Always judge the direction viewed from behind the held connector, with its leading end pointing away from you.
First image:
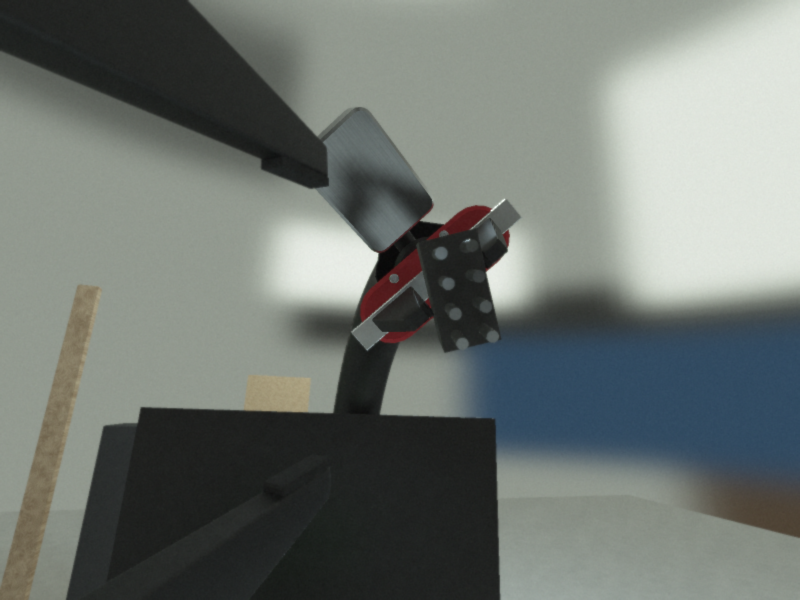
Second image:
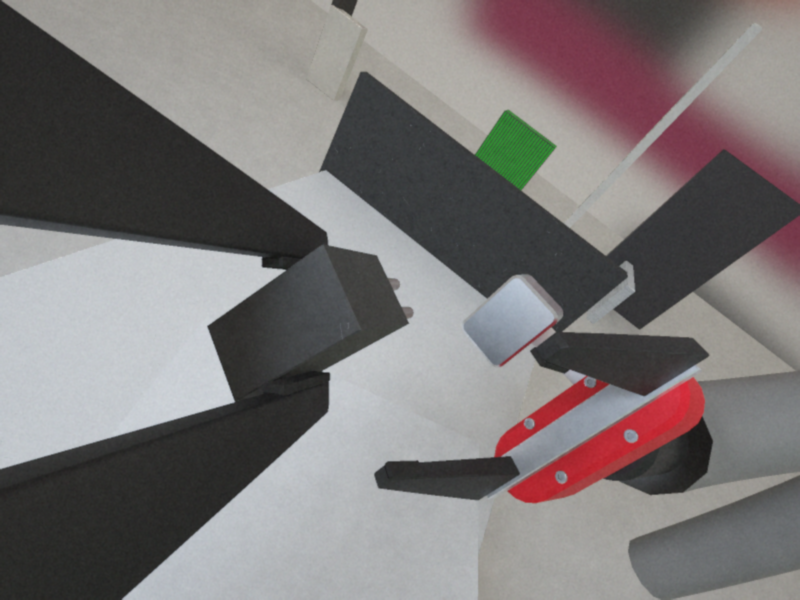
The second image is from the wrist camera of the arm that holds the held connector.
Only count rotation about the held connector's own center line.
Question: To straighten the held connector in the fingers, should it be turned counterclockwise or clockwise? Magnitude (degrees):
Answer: 27 degrees clockwise
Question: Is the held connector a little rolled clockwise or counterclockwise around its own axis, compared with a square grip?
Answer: counterclockwise
